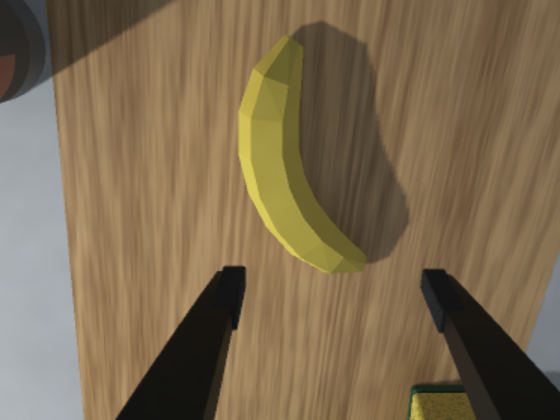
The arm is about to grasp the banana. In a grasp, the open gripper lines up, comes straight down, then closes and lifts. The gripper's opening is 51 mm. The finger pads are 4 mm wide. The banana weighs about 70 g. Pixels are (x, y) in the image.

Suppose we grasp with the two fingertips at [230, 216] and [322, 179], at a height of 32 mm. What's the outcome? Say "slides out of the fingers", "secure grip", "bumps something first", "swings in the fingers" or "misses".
misses
